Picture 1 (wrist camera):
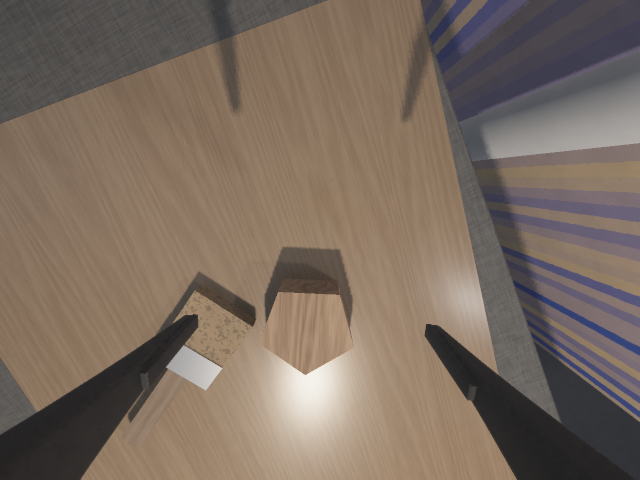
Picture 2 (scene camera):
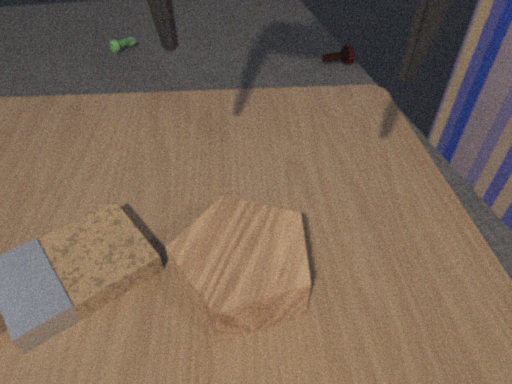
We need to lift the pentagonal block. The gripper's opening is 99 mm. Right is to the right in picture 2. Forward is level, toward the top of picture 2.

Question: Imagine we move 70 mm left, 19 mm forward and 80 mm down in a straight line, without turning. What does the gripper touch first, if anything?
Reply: Nothing
